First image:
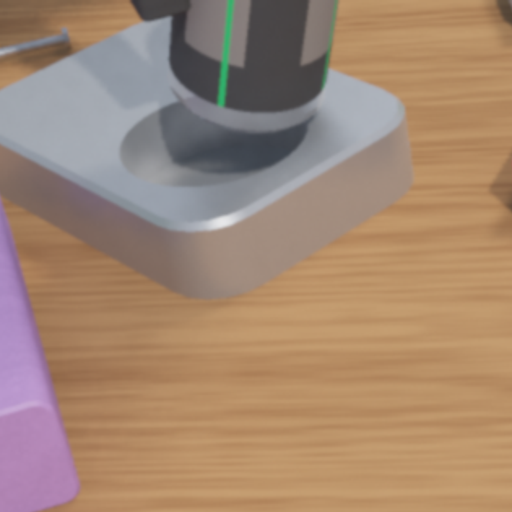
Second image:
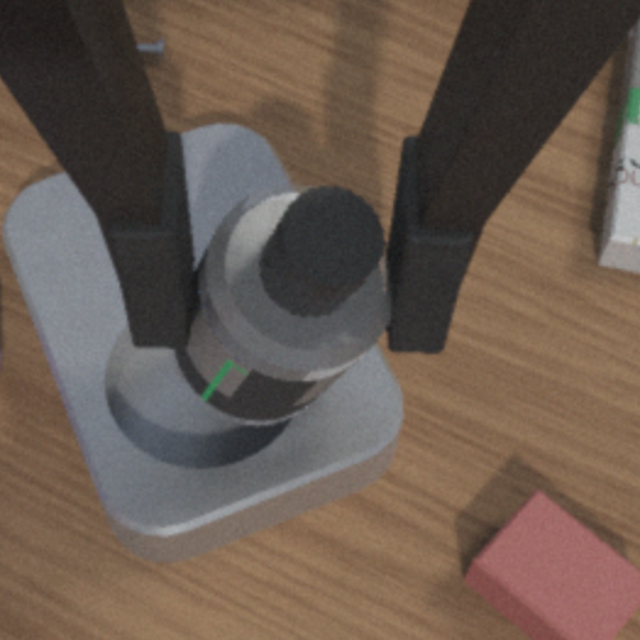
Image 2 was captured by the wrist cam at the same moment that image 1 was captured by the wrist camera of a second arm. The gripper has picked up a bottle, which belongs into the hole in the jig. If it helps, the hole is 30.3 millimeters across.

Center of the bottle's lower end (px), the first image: (245, 94)
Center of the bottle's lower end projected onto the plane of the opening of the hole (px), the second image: (249, 361)
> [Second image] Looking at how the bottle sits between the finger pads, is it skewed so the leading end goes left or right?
Left
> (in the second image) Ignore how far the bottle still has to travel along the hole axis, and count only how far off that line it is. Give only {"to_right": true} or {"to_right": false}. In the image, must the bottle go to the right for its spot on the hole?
{"to_right": false}
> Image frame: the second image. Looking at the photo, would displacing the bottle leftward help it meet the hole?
Yes
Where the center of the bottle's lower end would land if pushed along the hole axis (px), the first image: (250, 117)
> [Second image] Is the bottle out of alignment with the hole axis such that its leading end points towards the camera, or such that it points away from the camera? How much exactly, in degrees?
13 deg away
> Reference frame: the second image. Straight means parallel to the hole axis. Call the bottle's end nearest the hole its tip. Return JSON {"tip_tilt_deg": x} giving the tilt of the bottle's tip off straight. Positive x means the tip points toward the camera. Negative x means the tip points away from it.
{"tip_tilt_deg": -13}
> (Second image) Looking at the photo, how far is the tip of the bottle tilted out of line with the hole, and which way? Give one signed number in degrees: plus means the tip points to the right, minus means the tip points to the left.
-12°
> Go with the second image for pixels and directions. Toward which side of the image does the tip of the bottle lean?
Left
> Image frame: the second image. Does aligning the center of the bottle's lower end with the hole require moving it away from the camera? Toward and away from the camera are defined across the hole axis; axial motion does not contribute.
No
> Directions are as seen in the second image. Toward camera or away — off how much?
2.0 mm away from the camera.
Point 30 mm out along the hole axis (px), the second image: (191, 272)
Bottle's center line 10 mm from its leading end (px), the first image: (251, 40)
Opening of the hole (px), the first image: (213, 136)
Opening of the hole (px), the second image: (204, 376)
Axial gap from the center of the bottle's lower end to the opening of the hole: 4.2 mm
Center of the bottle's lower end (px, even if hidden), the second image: (249, 348)
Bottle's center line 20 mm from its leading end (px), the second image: (279, 307)
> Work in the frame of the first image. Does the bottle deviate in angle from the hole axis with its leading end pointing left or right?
Left
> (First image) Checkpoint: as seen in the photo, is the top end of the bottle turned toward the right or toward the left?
right
